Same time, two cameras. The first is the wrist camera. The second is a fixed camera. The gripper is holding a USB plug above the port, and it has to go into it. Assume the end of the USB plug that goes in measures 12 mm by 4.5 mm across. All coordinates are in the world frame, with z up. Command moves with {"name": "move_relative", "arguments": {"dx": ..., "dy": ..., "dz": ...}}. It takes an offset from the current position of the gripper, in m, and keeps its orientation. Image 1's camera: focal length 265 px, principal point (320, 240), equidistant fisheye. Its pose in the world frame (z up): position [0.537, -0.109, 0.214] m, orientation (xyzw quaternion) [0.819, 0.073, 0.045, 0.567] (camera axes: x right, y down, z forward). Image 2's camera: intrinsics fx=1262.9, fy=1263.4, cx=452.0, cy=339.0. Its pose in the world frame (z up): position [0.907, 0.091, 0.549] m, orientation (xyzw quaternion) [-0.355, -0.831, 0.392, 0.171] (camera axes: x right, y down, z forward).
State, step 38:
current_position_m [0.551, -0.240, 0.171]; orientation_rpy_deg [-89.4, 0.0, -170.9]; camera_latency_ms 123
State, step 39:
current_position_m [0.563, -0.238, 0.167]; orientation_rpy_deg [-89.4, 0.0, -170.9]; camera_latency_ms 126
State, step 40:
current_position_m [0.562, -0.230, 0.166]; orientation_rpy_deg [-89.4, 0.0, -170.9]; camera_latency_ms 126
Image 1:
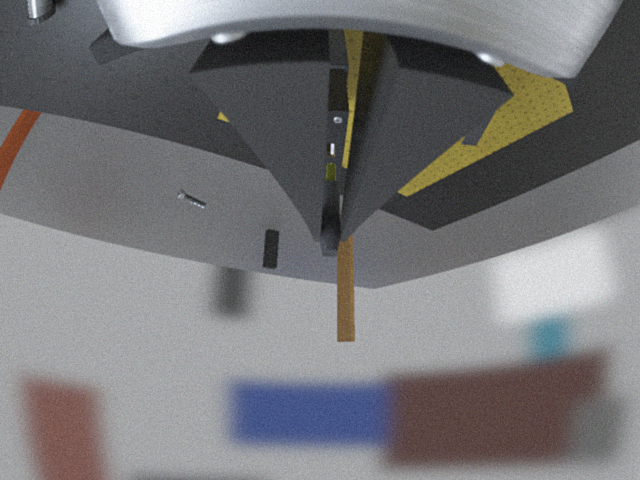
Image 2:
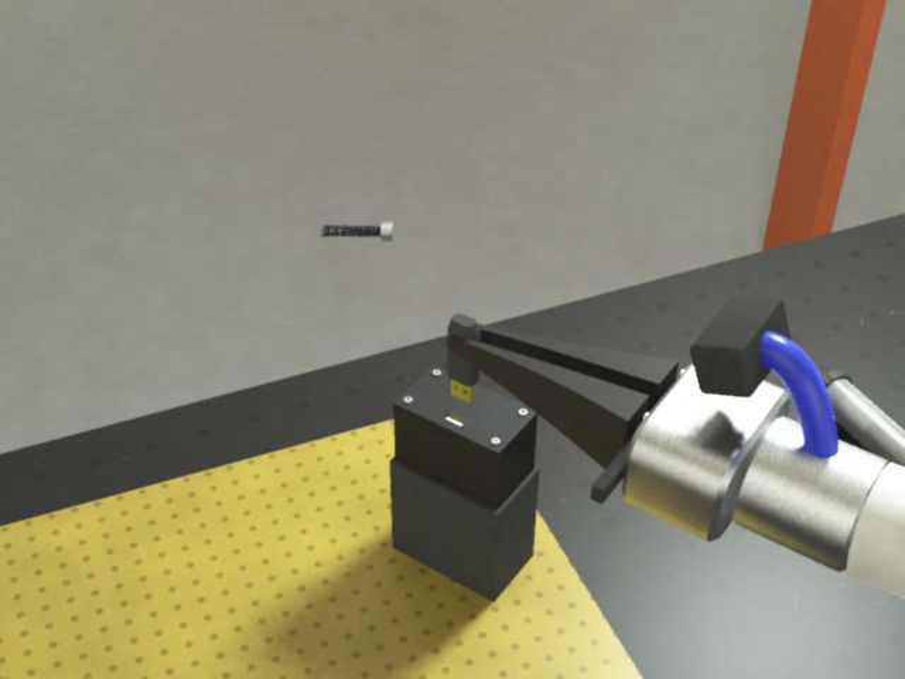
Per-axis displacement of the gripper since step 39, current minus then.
[-0.001, 0.008, -0.001]
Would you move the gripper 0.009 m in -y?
{"name": "move_relative", "arguments": {"dx": 0.000, "dy": -0.009, "dz": 0.000}}
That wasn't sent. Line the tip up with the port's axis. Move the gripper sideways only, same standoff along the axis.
{"name": "move_relative", "arguments": {"dx": 0.001, "dy": -0.004, "dz": 0.000}}
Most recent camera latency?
126 ms
